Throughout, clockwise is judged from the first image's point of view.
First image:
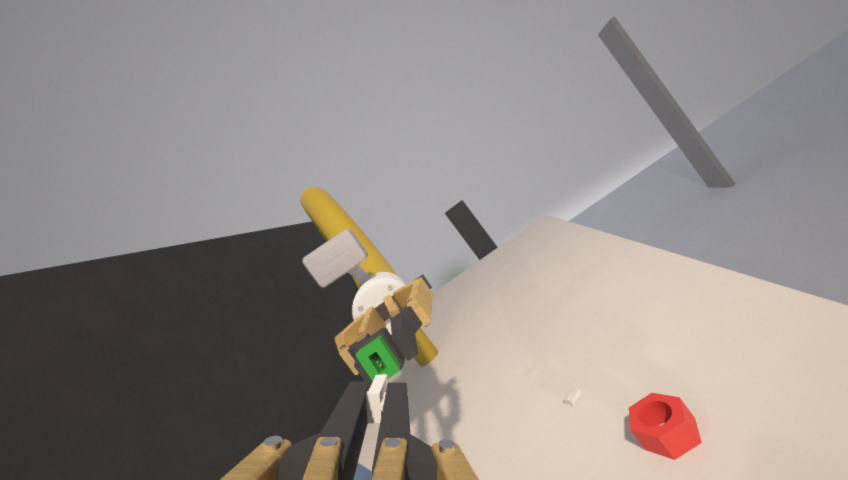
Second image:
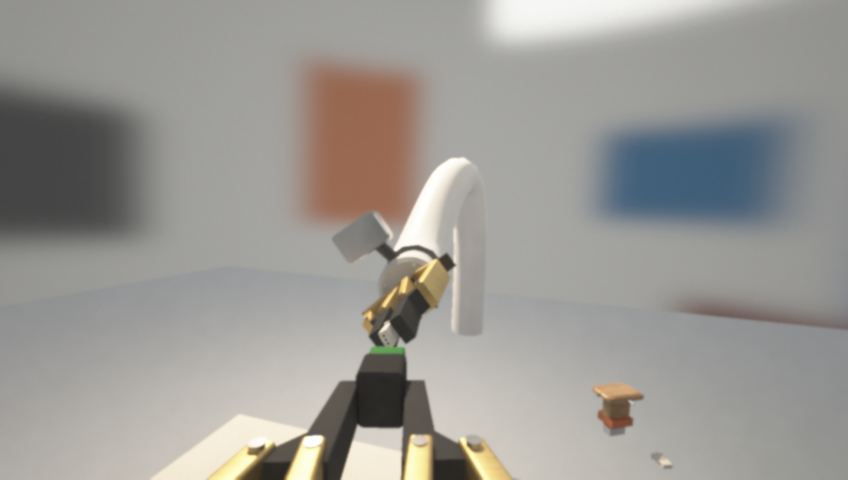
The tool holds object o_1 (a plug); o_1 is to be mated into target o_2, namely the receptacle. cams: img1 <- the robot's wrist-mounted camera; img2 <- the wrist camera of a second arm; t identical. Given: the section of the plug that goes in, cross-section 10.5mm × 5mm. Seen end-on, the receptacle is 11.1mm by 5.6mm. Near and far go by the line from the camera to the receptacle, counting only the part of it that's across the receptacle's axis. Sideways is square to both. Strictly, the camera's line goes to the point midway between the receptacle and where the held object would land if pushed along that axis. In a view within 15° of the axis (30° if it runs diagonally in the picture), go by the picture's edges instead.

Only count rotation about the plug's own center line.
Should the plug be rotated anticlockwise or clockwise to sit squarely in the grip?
Clockwise

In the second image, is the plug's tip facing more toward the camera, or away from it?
Toward

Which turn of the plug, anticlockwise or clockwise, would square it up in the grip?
Clockwise
